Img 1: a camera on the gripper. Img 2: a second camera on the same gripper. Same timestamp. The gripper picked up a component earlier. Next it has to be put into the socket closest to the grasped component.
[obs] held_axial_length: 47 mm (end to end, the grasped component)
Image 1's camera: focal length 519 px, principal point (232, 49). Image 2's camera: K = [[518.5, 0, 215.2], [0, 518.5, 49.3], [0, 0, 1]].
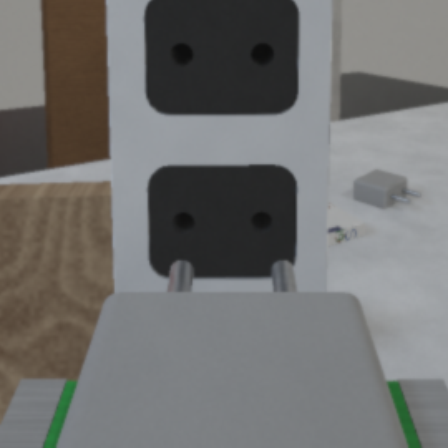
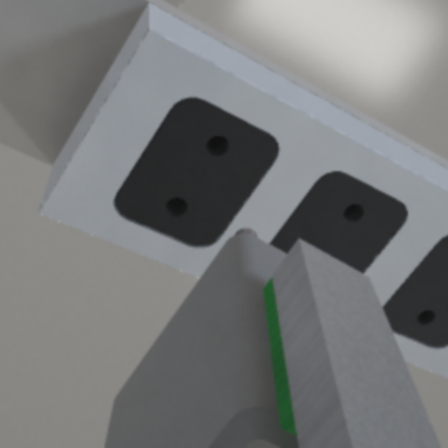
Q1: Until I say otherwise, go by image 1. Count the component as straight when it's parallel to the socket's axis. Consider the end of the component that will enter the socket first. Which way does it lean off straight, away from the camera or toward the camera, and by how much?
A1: Toward the camera, 8°
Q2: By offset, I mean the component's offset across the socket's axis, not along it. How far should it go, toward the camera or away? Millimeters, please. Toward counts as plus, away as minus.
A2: -3.5 mm
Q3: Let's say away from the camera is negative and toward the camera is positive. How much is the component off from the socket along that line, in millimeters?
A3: +3.5 mm
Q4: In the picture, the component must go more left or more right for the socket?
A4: More left
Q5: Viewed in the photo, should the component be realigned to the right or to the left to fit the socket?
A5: Left
